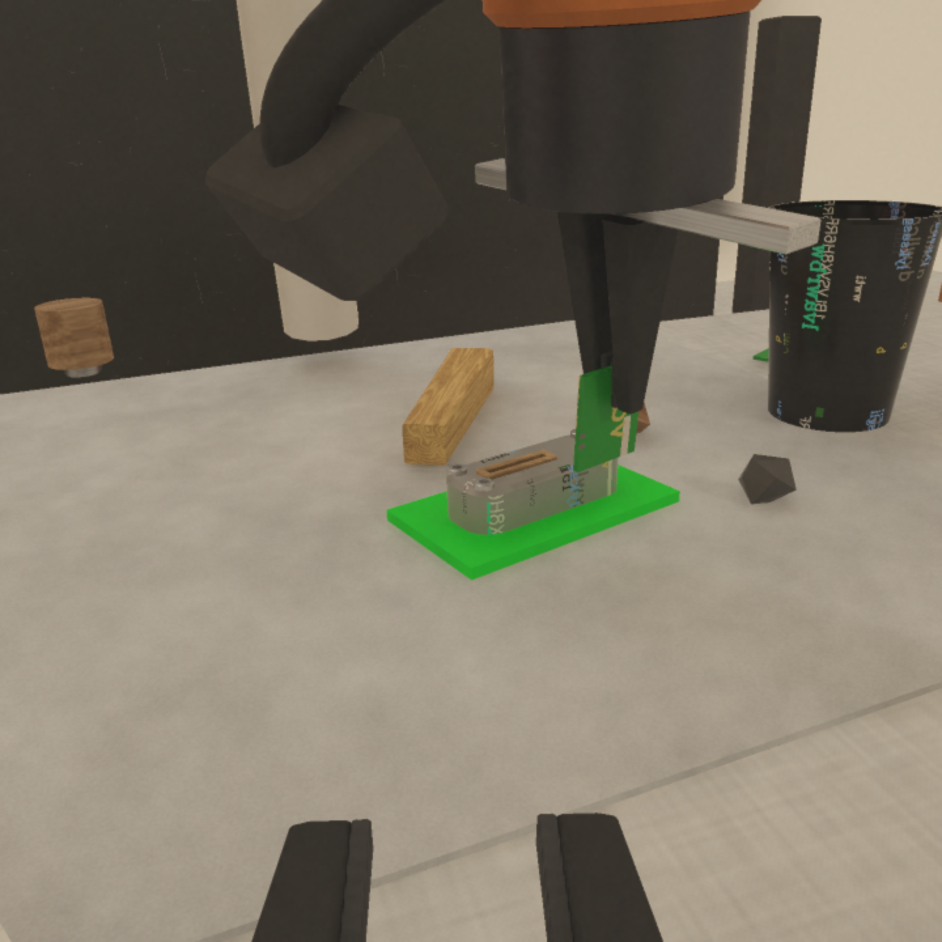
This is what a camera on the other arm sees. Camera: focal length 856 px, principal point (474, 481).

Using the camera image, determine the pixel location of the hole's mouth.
(517, 462)
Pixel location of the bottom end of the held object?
(604, 461)
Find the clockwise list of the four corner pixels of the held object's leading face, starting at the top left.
(573, 470), (629, 449), (634, 451), (577, 473)
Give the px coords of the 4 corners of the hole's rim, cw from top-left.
(485, 469), (542, 452), (548, 454), (490, 472)
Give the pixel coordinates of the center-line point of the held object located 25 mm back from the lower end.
(610, 388)
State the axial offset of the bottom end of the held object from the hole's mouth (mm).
8.8 mm
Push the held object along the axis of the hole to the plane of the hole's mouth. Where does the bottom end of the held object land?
(603, 486)
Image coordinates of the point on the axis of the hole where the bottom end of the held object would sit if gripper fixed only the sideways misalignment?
(517, 438)
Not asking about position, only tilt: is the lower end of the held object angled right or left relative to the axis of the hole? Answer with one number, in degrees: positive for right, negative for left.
-2
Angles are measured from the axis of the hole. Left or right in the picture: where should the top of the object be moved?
Left
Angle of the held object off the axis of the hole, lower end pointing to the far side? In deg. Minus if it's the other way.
7
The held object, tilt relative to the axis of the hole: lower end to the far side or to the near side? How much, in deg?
Far side, 7 degrees
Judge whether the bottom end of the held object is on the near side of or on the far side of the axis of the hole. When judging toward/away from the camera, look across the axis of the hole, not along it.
Near side
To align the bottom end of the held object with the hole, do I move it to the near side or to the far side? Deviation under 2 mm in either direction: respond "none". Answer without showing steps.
Far side
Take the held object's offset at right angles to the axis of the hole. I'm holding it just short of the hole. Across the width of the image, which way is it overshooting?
To the right.
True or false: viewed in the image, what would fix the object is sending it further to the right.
False
